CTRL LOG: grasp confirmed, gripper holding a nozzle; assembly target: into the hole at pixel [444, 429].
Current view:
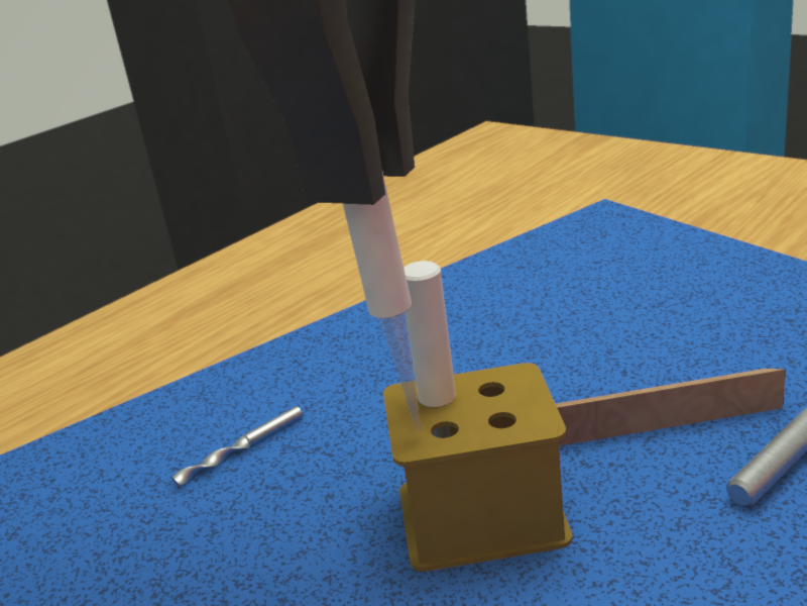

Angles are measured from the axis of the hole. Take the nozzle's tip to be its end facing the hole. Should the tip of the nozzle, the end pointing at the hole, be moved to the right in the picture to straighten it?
No

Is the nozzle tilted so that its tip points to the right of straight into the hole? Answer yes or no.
yes

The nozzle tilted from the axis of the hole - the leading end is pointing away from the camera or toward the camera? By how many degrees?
Toward, 2°

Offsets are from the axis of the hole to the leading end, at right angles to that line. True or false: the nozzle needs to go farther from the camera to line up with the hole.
True
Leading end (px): [418, 430]
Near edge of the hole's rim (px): [446, 437]
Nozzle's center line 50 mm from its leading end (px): [390, 308]
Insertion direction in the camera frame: [0.13, 0.88, 0.45]
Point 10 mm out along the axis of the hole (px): [441, 407]
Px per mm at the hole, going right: 2.7
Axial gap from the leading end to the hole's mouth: 4 mm
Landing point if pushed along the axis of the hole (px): [420, 439]
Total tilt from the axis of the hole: 5°
